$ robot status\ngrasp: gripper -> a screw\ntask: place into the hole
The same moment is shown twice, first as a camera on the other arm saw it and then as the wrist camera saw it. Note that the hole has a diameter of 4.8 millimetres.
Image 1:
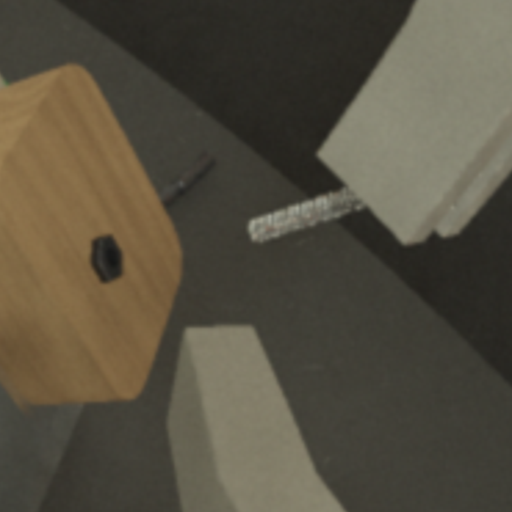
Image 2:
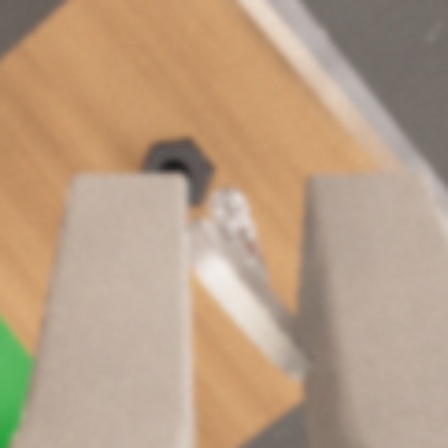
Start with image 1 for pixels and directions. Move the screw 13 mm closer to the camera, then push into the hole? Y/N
No. That move goes the wrong way. Swing the screw's tail end 7° down in the image and 12° farther from the camera, pivoting on its leading end. Move the screw 13 mm farther from the camera. Then slide it straight in.
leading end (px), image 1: (254, 231)
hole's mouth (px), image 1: (112, 257)
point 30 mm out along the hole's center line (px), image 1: (242, 233)
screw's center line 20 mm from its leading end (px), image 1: (352, 198)
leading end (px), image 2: (227, 204)
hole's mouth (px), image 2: (174, 175)
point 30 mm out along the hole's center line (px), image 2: (122, 199)
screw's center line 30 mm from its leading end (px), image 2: (246, 285)
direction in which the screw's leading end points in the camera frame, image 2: [0.08, -0.11, 0.99]
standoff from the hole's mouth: 37 mm
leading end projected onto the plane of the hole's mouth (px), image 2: (270, 172)
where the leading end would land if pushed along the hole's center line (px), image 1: (80, 263)

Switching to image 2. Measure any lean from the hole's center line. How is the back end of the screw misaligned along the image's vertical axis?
Tilted down

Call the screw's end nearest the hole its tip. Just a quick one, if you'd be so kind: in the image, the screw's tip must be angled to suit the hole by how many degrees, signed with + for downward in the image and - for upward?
+6°
